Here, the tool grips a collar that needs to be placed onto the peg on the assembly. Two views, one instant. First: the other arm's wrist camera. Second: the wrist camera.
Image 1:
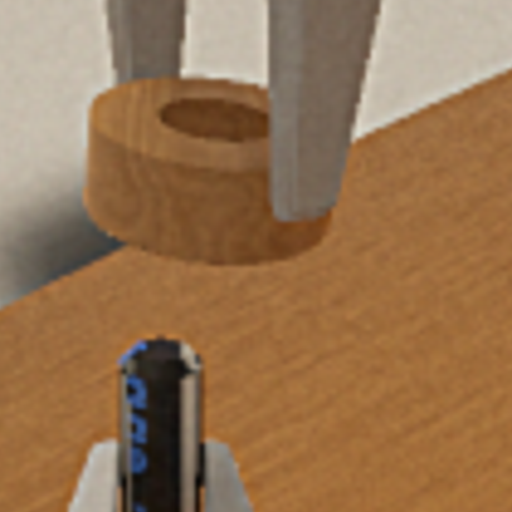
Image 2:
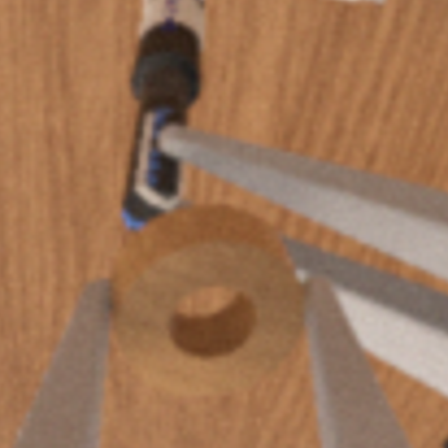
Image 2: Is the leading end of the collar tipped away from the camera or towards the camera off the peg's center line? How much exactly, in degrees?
1° away
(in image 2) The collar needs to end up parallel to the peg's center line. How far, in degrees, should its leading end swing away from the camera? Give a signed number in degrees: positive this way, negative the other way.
-1
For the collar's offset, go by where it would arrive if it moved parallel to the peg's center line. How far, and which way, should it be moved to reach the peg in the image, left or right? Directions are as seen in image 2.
9.3 mm left
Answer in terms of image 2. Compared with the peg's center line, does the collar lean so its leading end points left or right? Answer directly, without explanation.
Left
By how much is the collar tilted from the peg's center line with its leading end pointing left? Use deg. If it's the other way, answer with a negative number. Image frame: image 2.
10
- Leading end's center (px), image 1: [207, 207]
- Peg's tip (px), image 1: [160, 349]
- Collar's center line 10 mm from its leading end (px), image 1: [216, 130]
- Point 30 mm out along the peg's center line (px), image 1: [160, 126]
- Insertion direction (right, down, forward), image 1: [0.00, 0.91, 0.41]
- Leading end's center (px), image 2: [201, 281]
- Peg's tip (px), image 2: [151, 218]
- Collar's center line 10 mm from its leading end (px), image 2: [211, 317]
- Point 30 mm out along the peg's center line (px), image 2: [140, 317]
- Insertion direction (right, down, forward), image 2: [0.00, -0.50, 0.87]
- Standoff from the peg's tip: 21.8 mm
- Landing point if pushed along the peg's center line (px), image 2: [202, 212]
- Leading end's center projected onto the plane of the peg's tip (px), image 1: [204, 373]
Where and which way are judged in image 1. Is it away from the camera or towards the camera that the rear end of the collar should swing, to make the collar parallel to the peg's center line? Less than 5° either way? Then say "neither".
Away
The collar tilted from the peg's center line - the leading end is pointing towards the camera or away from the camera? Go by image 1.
Away
